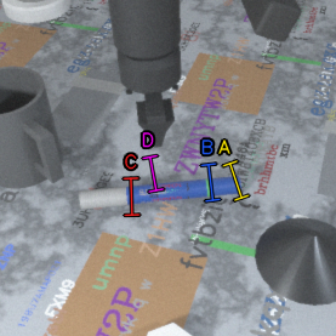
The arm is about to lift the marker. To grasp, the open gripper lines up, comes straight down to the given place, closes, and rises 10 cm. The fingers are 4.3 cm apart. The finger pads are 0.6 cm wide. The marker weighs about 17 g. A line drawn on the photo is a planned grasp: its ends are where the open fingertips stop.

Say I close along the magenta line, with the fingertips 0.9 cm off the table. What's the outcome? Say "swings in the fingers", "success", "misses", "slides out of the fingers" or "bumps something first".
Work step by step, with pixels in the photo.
Open fingertips: (150, 157) and (156, 190)
Way in: a finger hits the marker at (153, 187).
Answer: bumps something first
